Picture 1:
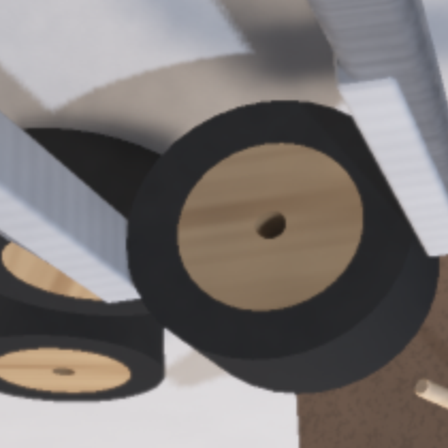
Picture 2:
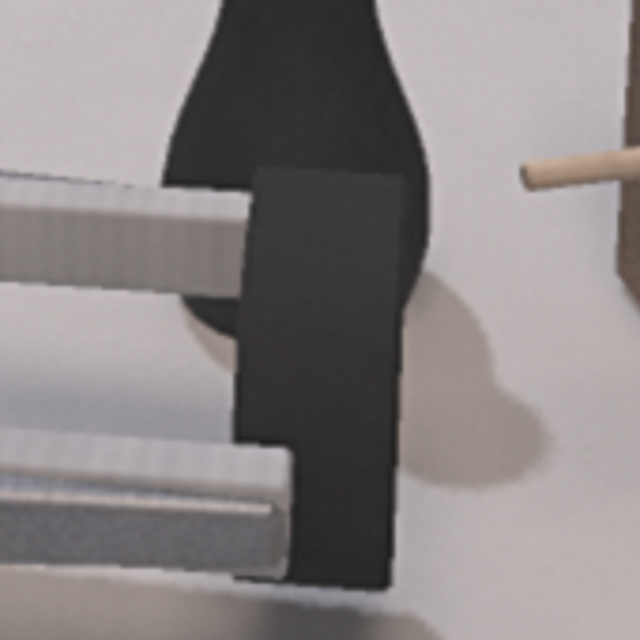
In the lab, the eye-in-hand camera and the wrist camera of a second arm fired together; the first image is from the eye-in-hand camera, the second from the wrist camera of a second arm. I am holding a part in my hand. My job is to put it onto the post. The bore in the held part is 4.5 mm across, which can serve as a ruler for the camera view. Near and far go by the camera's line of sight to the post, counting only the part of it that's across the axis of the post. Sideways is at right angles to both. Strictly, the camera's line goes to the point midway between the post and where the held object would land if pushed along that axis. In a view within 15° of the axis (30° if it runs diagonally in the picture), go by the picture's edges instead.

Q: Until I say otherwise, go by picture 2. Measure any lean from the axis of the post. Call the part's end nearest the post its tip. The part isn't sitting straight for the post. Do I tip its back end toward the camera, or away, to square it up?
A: Toward
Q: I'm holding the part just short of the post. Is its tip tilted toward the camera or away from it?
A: Toward the camera.
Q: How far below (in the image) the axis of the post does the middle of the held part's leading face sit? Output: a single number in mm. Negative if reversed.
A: 18.8
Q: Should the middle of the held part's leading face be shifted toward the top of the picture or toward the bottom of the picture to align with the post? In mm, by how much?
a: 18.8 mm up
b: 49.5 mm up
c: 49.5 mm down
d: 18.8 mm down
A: a
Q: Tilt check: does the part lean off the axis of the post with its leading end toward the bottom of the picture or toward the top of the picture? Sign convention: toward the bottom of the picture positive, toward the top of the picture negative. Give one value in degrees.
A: 11
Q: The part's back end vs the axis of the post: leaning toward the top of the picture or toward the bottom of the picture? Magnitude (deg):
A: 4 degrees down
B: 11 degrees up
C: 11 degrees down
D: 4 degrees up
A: B
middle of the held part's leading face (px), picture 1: [313, 274]
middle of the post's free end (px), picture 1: [421, 386]
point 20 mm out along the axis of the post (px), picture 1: [343, 351]
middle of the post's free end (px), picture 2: [524, 176]
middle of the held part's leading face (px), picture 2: [401, 380]
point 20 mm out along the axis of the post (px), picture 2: [342, 198]
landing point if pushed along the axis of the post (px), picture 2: [545, 360]
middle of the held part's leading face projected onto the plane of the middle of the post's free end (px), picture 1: [374, 307]
